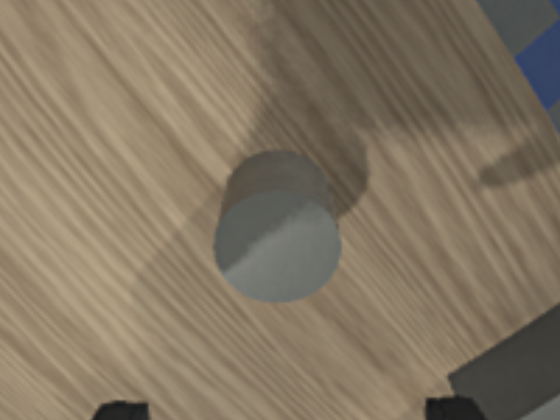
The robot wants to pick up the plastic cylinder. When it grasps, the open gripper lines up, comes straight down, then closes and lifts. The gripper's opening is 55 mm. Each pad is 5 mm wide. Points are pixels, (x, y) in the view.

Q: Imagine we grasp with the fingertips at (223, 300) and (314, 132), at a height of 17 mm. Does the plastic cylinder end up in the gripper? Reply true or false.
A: true
